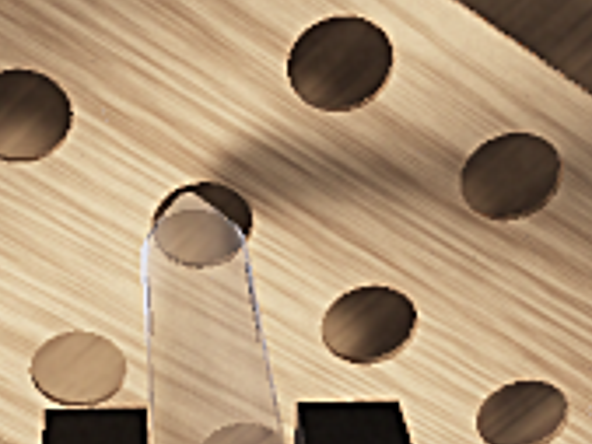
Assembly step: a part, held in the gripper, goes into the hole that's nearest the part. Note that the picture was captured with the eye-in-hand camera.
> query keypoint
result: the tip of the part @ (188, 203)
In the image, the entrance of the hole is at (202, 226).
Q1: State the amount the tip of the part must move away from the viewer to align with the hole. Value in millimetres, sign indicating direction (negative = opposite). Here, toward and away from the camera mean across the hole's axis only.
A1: +11.8
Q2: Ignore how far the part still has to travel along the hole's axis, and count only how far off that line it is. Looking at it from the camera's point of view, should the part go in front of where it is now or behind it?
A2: behind
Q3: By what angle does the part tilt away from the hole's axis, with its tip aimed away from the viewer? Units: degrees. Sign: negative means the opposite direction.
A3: 0
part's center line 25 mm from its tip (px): (199, 292)
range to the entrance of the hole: 23.1 cm
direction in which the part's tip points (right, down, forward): [-0.03, -0.42, 0.91]
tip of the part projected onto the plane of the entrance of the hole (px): (184, 171)
